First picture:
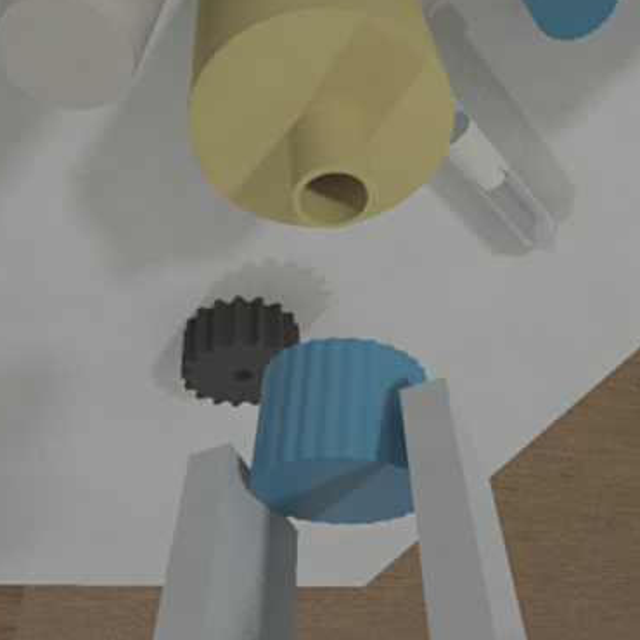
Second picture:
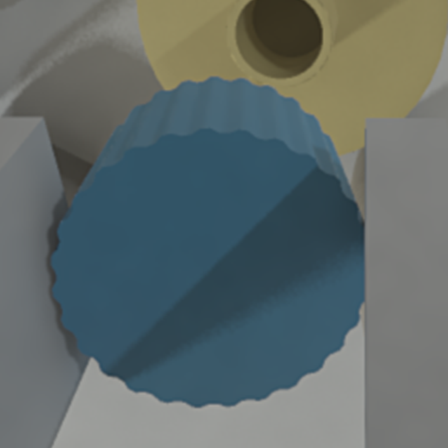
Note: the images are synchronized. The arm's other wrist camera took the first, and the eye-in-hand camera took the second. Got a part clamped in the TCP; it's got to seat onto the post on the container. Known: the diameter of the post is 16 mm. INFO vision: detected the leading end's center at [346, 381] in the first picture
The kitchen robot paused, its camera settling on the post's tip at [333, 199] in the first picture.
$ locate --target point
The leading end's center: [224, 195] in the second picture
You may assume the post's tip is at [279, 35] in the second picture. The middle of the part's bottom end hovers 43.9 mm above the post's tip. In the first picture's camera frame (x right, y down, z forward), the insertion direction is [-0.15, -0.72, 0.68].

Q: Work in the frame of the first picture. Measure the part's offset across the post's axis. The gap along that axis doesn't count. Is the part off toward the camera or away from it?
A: toward
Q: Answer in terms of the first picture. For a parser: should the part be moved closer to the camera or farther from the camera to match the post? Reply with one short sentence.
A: It should be moved farther from the camera.
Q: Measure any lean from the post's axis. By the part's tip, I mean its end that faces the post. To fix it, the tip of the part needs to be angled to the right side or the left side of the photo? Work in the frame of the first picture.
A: It needs to be angled to the left side.
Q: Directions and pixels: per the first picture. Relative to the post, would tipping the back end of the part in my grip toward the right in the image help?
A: Yes
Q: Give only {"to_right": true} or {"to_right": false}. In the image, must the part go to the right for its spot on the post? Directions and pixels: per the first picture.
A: {"to_right": true}
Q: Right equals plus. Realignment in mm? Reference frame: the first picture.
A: 1.8 mm
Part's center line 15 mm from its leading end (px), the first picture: [340, 491]
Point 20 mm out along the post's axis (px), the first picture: [345, 279]
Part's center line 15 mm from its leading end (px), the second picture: [218, 275]
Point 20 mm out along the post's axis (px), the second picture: [259, 63]
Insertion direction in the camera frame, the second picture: [0.00, -0.33, 0.94]
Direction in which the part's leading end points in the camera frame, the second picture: [-0.17, -0.33, 0.93]
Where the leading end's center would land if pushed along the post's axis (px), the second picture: [280, 82]
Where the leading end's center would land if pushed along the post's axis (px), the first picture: [320, 172]
